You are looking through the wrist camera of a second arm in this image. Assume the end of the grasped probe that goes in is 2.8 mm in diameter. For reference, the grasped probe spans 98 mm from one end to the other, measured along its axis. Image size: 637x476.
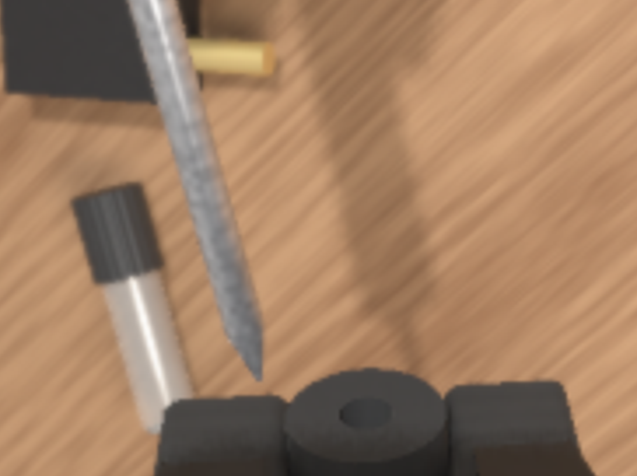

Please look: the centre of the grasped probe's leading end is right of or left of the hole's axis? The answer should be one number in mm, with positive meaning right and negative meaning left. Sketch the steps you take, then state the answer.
Tip at (259, 380), hole at (366, 413)
Gap along the axis ≈ 1.5 mm
Pushed straight in, it lands at (261, 398)
Its miss has a component of 103.5 px left
Scale that way ≈ 14.72 px/mm
Offset = 103.5 / 14.72 = 7.0 mm
=> -7.0
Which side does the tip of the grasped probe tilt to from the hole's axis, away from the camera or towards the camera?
Towards
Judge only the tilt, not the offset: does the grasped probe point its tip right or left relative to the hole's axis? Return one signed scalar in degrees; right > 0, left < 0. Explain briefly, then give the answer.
Tip at (259, 380)
20 mm back along its center line: (183, 112)
If it were straight, that would be at (235, 115)
The difference has a component of 53.2 px left
At about 16.16 px/mm, that's 53.2 / 16.16 = 3.3 mm
Its tail end leans asin(3.3 / 20) = 9° that way, so its tip points right
=> 9
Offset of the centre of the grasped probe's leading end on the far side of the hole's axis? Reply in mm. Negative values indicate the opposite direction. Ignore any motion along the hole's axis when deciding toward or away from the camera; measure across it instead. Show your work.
Tip at (259, 380), hole at (366, 413)
Gap along the axis ≈ 1.5 mm
Pushed straight in, it lands at (261, 398)
Its miss has a component of 23.2 px away from the camera
Scale that way ≈ 8.45 px/mm
Offset = 23.2 / 8.45 = 2.7 mm
=> 2.7
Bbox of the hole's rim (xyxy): [338, 397, 393, 429]
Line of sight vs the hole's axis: 54°
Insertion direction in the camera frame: [0.00, 0.87, 0.49]
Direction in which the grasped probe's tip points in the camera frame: [0.18, 0.89, 0.42]
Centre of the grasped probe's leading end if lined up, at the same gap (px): (365, 395)
